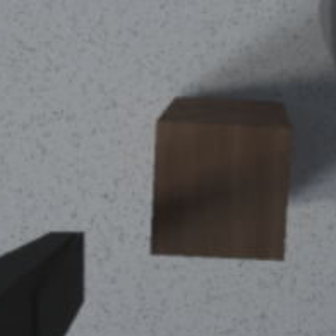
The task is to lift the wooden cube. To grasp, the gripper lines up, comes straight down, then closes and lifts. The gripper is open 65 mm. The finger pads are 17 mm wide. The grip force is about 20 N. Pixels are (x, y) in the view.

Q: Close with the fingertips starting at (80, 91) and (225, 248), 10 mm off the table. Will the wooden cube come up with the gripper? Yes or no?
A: No
